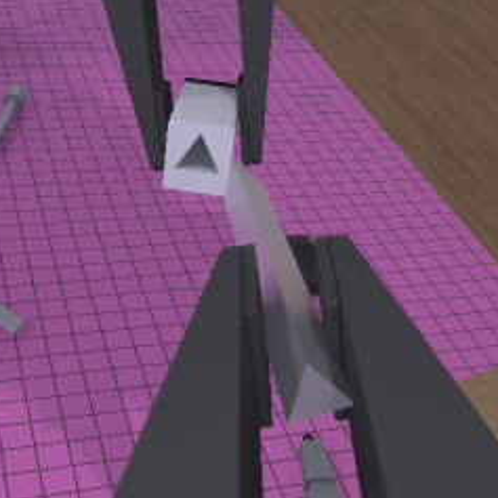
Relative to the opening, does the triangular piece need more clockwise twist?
Yes.
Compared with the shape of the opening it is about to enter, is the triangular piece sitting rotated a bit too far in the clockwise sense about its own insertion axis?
No
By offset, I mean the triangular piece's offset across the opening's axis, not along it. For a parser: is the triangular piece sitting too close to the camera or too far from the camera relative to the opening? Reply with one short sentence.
It is too close to the camera.
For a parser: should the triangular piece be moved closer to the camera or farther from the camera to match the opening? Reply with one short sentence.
It should be moved farther from the camera.
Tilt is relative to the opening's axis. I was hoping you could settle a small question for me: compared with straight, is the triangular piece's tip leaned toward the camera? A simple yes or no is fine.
No
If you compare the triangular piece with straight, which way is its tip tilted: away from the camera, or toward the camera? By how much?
Away from the camera, 5 degrees
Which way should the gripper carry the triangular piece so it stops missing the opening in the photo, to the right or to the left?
It should carry it to the left.
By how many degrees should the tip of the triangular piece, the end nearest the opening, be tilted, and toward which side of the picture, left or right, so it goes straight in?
8° to the right
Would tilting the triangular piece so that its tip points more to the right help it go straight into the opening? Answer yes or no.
yes
